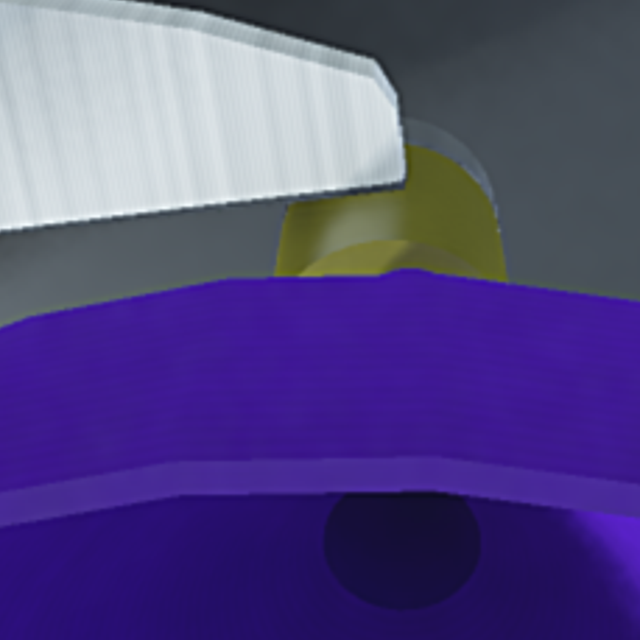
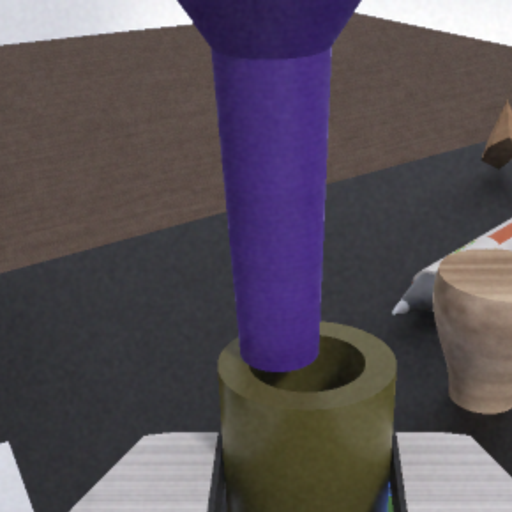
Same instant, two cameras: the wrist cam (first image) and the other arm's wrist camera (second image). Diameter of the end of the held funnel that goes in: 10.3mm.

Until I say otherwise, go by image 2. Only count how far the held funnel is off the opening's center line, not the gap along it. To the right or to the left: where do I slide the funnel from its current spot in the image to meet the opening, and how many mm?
To the right, 2.9 mm
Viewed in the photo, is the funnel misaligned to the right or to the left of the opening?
Left
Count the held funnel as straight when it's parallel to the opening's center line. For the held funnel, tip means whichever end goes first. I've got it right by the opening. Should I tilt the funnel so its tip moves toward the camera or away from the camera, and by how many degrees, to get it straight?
Tip toward the camera, 2°
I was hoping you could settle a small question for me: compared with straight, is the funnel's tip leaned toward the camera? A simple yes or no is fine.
No
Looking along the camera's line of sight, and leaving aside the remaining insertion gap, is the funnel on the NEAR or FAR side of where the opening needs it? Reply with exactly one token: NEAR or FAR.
FAR
